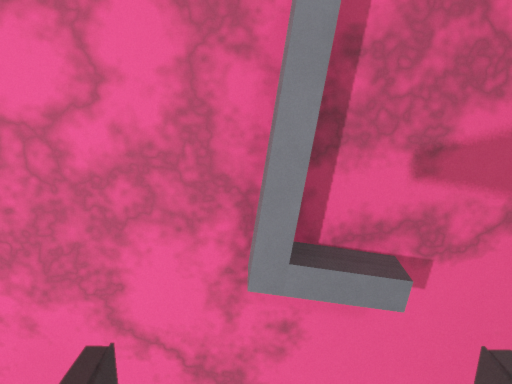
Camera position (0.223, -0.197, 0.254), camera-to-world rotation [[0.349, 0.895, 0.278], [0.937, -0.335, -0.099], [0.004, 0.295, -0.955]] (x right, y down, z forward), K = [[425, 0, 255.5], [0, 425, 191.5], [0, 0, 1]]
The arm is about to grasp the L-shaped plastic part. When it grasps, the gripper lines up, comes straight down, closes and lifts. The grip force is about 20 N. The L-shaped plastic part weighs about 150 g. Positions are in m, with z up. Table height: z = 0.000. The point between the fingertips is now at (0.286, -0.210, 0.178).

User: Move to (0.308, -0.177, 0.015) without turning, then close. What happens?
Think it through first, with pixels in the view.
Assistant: Open fingertips: (270, 190) and (401, 191)
Their height above the table: 0.015 m
Way in: a finger hits the L-shaped plastic part at (270, 212).
Answer: A finger hits the L-shaped plastic part on the way in.

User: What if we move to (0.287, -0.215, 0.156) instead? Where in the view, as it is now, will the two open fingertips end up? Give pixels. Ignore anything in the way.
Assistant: (128, 319) and (419, 322)
